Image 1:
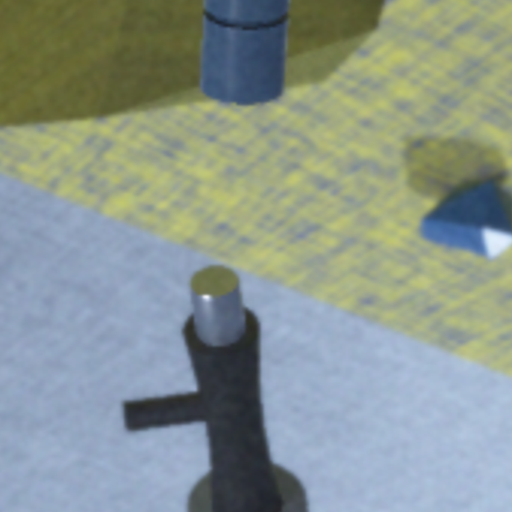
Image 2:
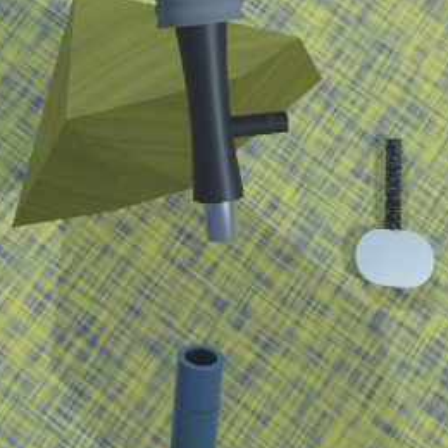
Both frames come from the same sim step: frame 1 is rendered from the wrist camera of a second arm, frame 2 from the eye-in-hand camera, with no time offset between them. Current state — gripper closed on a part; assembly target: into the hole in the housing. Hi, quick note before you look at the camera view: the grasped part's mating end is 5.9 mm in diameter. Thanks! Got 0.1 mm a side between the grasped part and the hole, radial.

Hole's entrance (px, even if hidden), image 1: (242, 87)
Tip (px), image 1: (214, 281)
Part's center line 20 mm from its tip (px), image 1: (232, 403)
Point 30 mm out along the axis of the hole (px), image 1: (230, 324)
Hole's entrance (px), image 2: (200, 357)
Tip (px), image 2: (222, 237)
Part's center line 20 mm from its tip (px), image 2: (211, 127)
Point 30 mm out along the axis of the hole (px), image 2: (213, 207)
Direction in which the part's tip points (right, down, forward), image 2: [0.12, 0.99, 0.11]
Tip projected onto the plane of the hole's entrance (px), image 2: (211, 357)
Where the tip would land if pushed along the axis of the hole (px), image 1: (222, 87)

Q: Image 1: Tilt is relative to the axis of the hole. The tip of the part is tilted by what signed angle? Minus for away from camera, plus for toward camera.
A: +10°

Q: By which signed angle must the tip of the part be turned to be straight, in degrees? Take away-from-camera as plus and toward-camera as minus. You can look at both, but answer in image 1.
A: +10°

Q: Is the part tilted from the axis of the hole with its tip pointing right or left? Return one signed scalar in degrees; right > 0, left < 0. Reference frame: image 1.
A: -8

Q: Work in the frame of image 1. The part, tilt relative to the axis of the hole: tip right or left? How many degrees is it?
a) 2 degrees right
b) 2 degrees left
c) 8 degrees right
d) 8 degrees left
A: d
